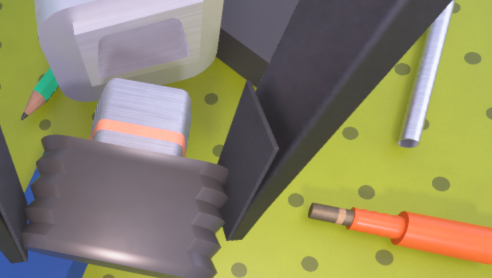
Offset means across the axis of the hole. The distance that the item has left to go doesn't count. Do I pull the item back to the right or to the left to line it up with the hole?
right
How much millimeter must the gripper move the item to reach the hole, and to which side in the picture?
1.6 mm to the right
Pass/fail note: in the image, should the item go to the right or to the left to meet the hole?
To the right
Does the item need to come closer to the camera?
Yes.
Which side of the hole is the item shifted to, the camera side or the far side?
The far side, 1.7 mm.
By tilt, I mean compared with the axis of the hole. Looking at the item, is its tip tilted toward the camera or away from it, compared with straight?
toward
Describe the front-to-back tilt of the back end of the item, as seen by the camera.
Leaning away from the camera
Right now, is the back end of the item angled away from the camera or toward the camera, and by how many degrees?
Away from the camera, 3 degrees
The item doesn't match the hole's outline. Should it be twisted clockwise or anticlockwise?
anticlockwise
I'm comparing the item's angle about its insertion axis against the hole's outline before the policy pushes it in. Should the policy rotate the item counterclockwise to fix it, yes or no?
Yes.
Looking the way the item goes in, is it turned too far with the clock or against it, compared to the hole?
With it
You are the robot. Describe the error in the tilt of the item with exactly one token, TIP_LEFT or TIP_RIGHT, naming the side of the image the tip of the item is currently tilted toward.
TIP_RIGHT
